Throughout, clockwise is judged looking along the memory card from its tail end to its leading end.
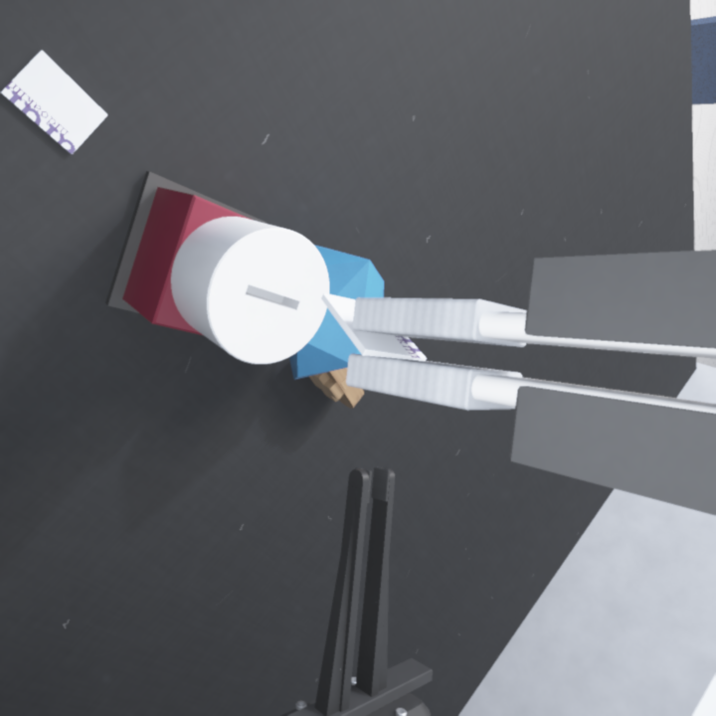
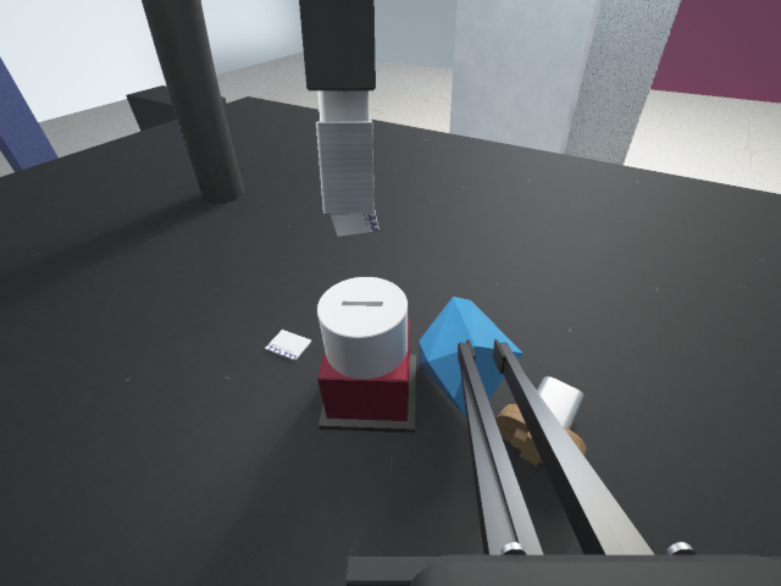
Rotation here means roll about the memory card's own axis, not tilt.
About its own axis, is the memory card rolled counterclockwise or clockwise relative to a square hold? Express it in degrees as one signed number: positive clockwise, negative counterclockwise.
2.6
